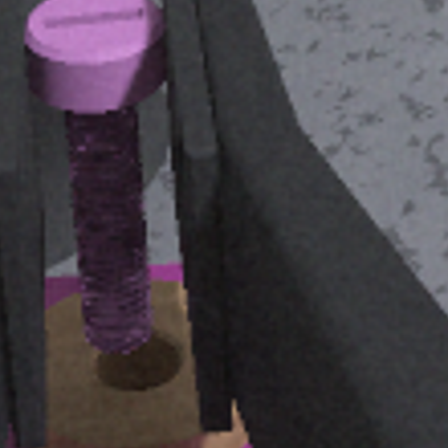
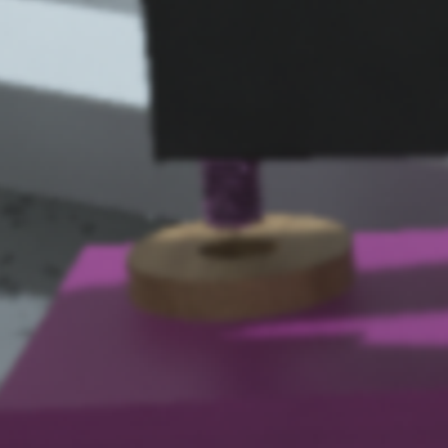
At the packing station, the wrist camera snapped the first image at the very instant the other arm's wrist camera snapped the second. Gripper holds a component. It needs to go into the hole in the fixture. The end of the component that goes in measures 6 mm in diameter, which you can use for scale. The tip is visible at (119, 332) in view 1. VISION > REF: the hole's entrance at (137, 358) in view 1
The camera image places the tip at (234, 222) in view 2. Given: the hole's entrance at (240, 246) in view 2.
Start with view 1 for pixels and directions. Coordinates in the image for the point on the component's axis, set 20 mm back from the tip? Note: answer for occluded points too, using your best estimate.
(102, 128)

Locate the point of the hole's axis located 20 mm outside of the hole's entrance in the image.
(121, 156)

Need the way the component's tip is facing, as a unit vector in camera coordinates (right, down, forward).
[0.06, 0.93, 0.37]

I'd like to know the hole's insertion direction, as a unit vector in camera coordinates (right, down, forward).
[0.06, 0.93, 0.36]

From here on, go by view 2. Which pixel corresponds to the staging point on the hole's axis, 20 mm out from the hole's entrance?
(223, 43)

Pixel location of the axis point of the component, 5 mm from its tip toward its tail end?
(230, 171)

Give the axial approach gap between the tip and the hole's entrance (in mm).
3

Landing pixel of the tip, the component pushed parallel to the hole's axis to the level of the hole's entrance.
(236, 250)

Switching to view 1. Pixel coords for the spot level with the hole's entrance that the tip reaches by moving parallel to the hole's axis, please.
(121, 359)

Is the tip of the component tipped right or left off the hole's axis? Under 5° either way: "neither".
neither
